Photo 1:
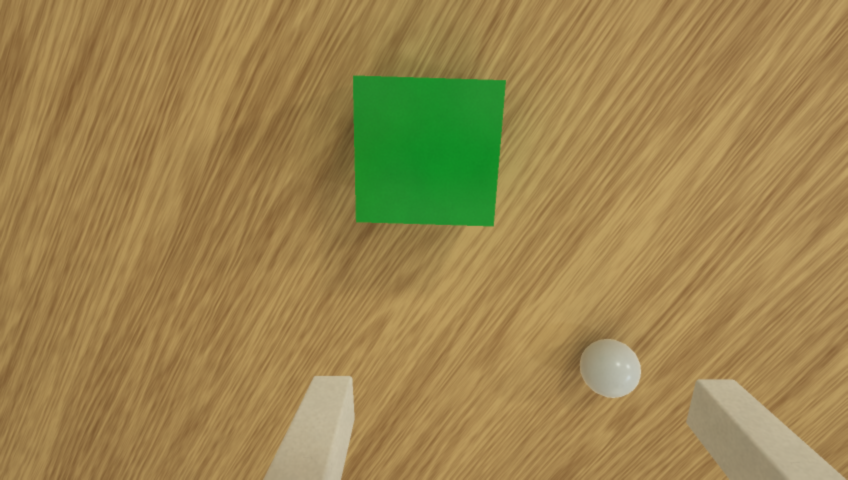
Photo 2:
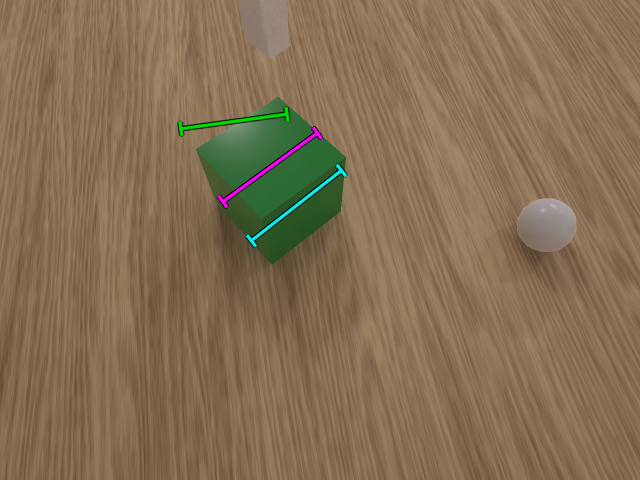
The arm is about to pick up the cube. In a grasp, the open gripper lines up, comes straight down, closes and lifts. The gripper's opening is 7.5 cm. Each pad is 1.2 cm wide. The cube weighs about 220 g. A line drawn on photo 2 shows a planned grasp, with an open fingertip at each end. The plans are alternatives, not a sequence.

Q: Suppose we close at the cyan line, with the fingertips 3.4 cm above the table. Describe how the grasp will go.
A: It's held firmly, and lifts cleanly.

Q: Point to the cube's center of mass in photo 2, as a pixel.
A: [275, 183]

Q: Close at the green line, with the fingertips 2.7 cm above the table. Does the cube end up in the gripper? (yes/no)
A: no
